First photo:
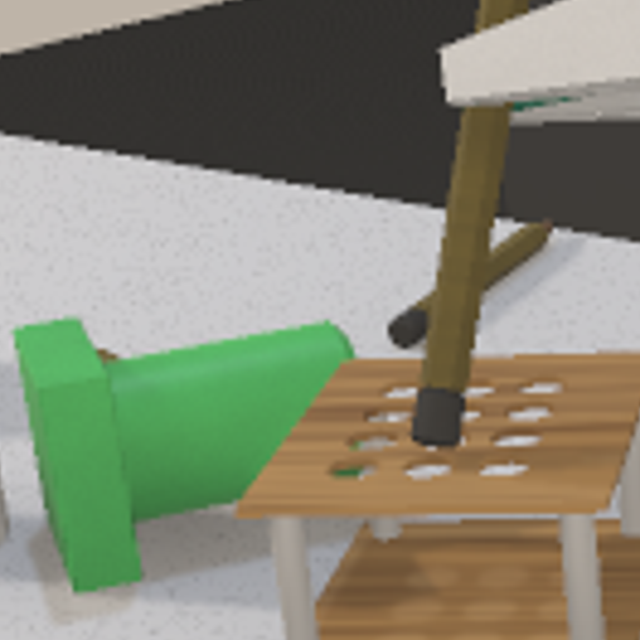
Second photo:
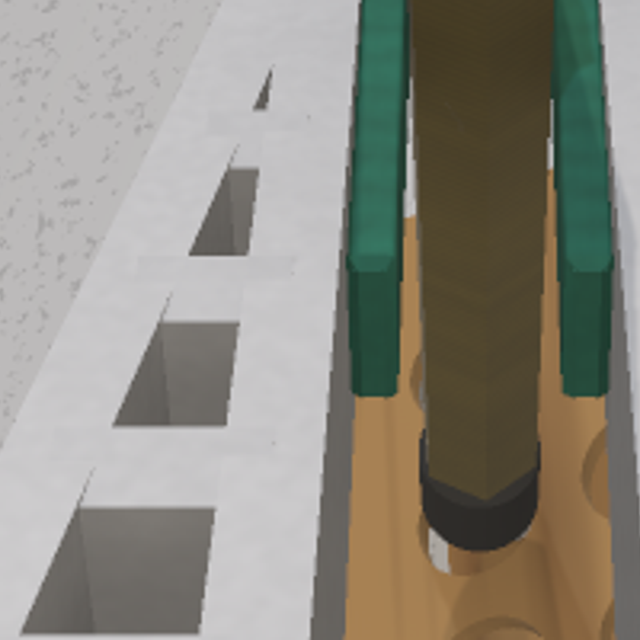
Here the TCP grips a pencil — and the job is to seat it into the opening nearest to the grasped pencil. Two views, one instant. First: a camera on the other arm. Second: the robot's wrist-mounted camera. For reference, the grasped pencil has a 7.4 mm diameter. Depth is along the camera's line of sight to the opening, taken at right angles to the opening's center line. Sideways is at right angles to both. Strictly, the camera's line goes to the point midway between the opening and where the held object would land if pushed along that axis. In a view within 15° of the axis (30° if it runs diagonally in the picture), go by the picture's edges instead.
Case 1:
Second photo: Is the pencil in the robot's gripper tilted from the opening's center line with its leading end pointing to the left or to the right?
left
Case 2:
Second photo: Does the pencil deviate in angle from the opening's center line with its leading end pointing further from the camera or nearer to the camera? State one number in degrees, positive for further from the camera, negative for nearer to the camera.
21
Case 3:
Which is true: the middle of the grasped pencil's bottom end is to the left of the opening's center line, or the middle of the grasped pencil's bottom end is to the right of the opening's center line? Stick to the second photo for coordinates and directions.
right
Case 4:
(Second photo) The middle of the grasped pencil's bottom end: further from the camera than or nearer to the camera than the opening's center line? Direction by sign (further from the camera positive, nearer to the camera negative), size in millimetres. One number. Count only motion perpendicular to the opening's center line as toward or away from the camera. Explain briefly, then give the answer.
The second photo: leading end at x=479, y=501, opening at x=476, y=515
The first photo: leading end at x=433, y=446, opening at x=428, y=466
Let g be the gap along the axis, d the offset away from the second photo's camera, and s the offset to the right in the second photo
s ≈ 0.7 mm
In the second photo it looks 0.5 mm out along the axis: 0.63 g + 0.78 d = 0.5
In the first photo it looks 2.8 mm out along the axis: 0.93 g - 0.1 d + 0.35 s = 2.8
Solving: g = 2.6 mm, d = -1.5 mm
Answer: -1.5
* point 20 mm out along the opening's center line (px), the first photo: x=413, y=338
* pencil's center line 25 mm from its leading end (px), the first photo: x=460, y=280
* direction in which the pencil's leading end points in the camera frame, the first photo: [-0.16, 0.99, -0.01]
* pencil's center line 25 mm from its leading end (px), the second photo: x=479, y=316
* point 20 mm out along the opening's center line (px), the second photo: x=336, y=348
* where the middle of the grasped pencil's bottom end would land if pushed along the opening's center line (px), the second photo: x=496, y=521
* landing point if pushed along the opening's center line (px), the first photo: x=435, y=462
